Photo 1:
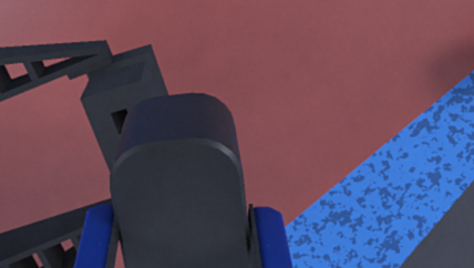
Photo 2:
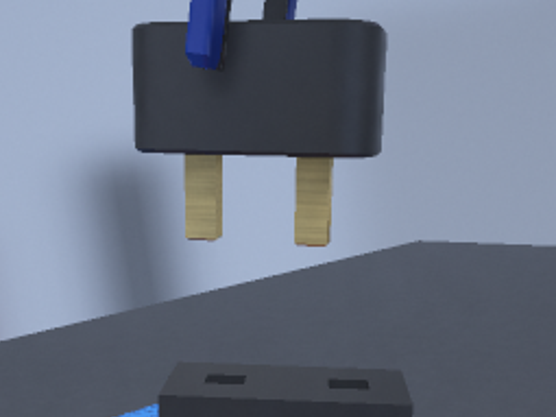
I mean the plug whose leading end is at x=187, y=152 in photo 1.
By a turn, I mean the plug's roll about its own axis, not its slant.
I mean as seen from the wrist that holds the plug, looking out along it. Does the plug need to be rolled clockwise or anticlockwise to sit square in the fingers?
Clockwise
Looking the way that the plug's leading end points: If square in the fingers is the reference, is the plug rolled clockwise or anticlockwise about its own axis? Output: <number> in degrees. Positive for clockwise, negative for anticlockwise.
-8
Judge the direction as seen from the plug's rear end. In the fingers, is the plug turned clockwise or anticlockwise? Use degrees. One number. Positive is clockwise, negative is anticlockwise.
-8
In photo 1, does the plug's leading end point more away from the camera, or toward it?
Away
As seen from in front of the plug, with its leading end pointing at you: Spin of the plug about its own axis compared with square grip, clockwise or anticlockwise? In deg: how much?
8 deg clockwise
